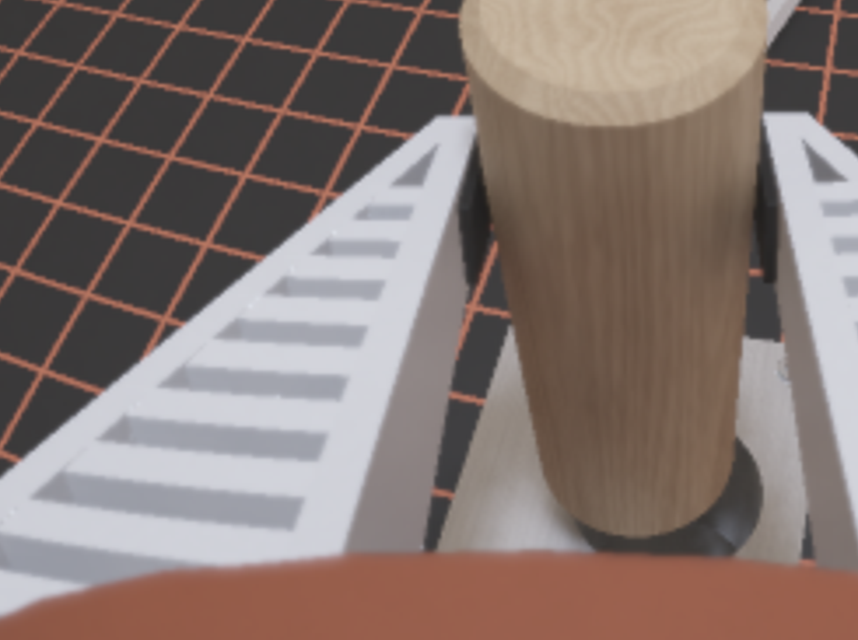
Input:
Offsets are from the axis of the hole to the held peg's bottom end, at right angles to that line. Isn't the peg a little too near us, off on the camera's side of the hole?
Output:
No
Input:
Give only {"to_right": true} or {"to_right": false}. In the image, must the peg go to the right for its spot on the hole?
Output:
{"to_right": true}
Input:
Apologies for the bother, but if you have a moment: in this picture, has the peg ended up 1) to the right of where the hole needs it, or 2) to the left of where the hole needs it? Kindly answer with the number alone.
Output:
2
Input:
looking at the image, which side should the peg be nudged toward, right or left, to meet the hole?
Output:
right
